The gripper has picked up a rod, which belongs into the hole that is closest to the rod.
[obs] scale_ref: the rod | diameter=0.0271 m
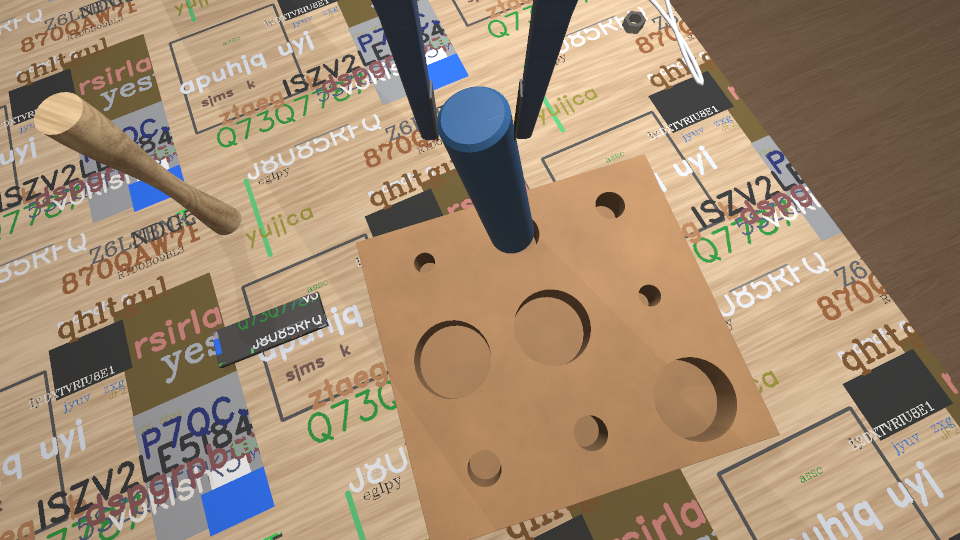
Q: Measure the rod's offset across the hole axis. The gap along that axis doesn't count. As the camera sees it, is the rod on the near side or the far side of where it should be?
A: the near side
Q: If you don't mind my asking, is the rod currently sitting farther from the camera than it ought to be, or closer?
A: closer
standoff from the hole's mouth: 39.6 mm
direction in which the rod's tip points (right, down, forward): [0.20, 0.28, 0.94]
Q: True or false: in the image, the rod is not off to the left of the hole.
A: False
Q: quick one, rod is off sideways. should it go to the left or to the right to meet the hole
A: to the right
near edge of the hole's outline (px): (515, 253)
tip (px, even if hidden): (512, 233)
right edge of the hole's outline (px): (539, 236)
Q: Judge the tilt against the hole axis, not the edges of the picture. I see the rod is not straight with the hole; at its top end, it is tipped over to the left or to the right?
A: It is tipped to the left.
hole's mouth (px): (518, 233)
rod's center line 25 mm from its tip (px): (506, 217)
